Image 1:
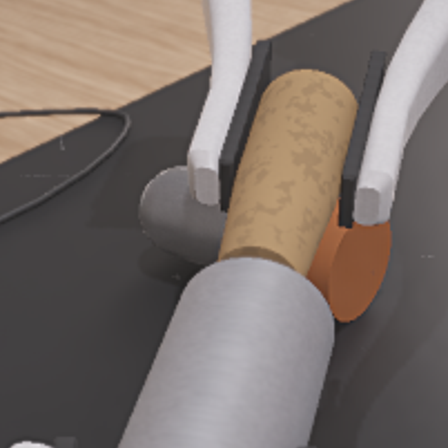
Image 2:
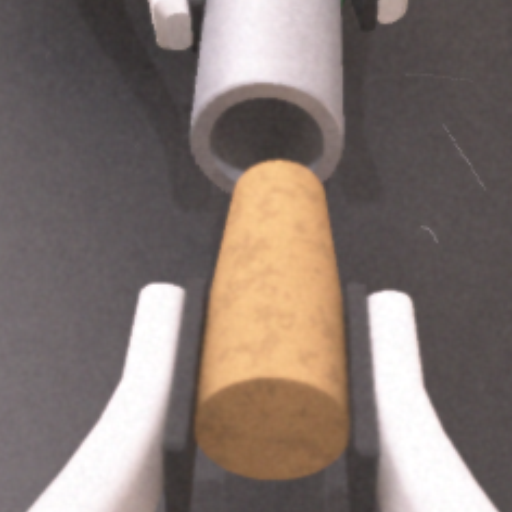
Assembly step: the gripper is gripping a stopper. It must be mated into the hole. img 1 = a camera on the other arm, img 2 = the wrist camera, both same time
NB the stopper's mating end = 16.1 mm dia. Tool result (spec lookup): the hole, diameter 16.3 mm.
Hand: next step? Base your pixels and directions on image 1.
Tilt the stopper's back end 4 degrees farther from the camera, pivoting on its tip. Shift the stopper 2 mm right and 1 mm closer to the camera. Then guide it straight in.
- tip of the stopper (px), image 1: (257, 281)
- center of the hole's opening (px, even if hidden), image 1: (256, 323)
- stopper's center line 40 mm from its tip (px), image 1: (307, 123)
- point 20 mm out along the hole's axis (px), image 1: (284, 241)
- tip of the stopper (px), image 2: (279, 199)
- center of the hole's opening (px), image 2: (266, 145)
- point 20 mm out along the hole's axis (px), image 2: (261, 243)
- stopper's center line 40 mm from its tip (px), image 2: (272, 420)
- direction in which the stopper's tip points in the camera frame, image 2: [0.02, -0.72, 0.69]
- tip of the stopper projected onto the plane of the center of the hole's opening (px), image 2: (281, 150)
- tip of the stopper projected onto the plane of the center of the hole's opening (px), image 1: (241, 326)
